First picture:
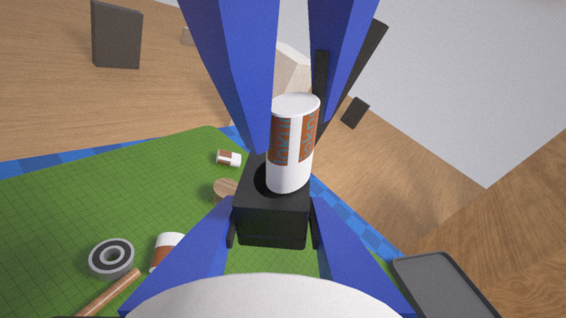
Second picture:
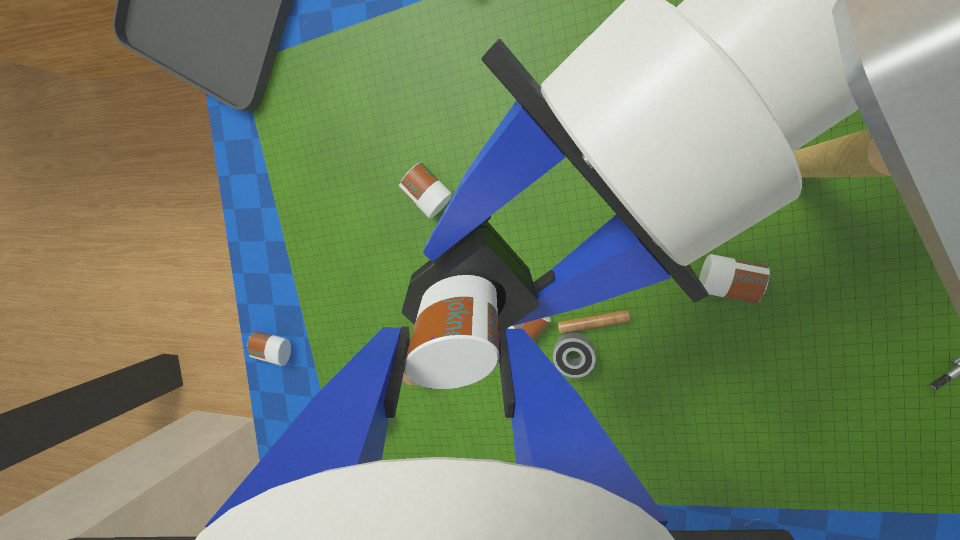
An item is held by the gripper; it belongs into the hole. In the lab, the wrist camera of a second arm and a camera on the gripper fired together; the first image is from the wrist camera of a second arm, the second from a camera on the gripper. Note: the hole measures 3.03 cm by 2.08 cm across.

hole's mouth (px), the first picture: [275, 176]
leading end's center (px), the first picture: [288, 175]
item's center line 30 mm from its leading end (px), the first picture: [293, 118]
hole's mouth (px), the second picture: [470, 308]
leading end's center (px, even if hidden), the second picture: [458, 298]
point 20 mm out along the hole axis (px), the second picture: [470, 340]
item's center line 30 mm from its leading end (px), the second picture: [452, 349]
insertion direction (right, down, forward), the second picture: [-0.02, -0.46, 0.89]
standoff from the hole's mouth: 1 mm
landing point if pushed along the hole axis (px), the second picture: [458, 297]
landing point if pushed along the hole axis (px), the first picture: [288, 176]
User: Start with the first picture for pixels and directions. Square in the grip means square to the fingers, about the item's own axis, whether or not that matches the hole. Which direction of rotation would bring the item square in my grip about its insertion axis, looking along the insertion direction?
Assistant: Clockwise
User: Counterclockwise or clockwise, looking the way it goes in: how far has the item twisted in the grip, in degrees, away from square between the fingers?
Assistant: counterclockwise, 19 degrees
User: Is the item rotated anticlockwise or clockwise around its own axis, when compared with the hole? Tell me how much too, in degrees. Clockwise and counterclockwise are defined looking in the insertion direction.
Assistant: clockwise, 23°
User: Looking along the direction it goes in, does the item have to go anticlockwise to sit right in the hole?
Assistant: Yes
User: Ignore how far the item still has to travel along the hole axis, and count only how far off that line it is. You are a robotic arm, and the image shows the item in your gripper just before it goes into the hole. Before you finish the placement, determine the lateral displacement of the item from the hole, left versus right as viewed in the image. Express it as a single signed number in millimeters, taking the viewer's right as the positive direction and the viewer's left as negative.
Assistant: +6 mm
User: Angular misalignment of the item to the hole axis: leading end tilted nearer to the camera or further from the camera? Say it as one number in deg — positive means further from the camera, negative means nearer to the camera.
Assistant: -1
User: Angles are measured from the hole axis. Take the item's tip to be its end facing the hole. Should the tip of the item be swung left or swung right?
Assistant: It should be swung right.
